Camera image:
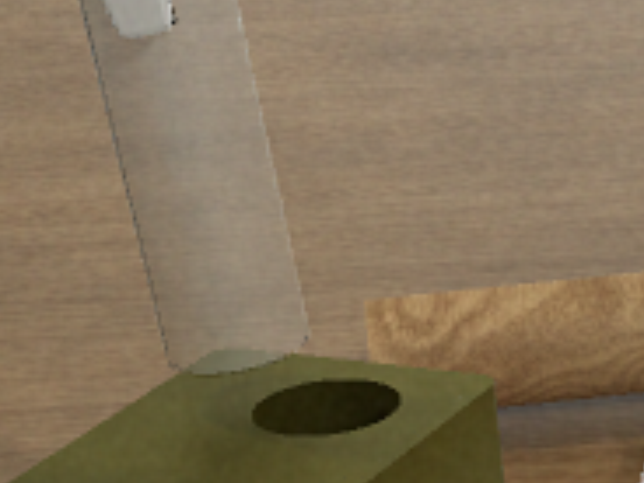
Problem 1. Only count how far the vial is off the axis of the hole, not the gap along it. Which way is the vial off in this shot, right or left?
It's off to the left.
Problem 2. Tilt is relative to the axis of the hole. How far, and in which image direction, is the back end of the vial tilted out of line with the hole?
5° to the left
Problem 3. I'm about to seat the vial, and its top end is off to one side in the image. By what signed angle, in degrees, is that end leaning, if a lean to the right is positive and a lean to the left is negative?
-5°
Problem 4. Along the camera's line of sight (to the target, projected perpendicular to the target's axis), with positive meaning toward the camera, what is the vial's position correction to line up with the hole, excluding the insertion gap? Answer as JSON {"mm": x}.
{"mm": 11.0}
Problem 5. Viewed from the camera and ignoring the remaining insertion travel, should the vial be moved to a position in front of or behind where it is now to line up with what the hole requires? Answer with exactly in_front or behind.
in_front
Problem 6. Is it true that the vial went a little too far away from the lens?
Yes
